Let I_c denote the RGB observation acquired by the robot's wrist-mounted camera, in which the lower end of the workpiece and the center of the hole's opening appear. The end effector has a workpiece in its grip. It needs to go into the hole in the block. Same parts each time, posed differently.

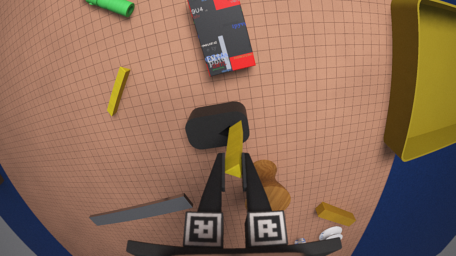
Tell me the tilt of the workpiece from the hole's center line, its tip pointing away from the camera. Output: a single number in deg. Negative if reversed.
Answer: -3
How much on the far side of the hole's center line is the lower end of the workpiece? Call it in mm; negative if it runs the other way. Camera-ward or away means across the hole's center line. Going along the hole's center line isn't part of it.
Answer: -12.7

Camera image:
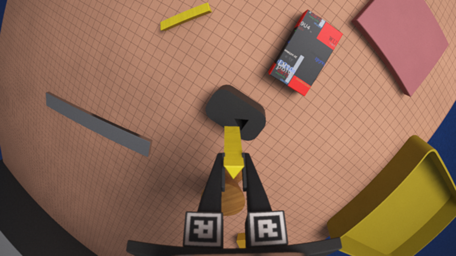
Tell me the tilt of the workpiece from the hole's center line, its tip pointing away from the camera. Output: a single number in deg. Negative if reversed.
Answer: -2
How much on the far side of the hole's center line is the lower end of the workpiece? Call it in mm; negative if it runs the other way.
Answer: -3.2

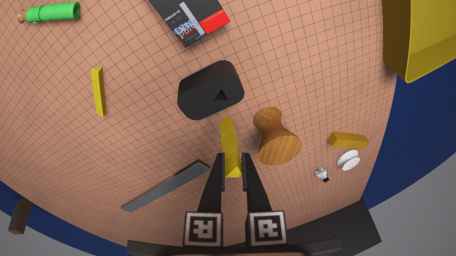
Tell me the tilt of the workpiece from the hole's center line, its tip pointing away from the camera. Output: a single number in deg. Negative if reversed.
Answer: 6
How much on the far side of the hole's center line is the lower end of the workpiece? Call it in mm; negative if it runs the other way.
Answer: 5.7

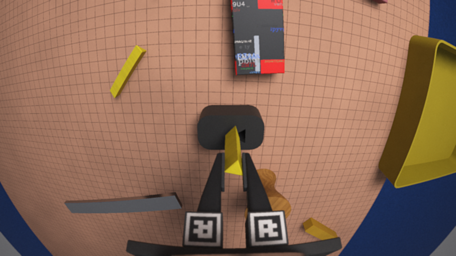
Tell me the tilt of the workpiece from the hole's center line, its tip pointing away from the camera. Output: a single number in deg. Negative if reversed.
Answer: 4
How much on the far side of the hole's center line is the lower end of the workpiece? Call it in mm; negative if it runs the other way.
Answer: -7.0

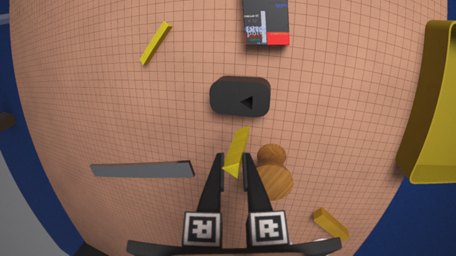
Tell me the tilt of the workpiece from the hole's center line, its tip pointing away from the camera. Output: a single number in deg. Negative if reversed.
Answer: 0
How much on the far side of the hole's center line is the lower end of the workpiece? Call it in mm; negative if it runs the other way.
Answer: 11.3

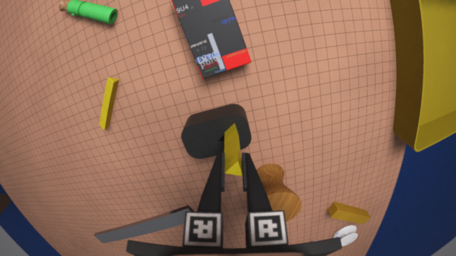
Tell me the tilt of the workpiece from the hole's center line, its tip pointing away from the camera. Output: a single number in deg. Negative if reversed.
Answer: 0
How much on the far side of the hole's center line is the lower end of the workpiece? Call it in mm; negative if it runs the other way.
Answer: -7.2

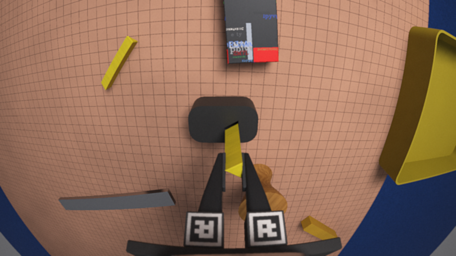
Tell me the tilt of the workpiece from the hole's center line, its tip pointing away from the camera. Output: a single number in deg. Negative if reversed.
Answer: 0
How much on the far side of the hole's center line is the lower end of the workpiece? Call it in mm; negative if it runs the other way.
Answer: 0.0

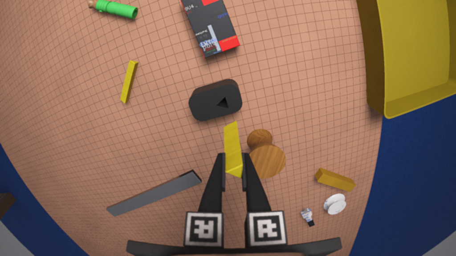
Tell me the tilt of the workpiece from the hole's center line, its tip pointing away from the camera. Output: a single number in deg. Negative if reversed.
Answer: -4
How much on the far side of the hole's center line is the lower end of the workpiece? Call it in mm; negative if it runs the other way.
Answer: -2.5
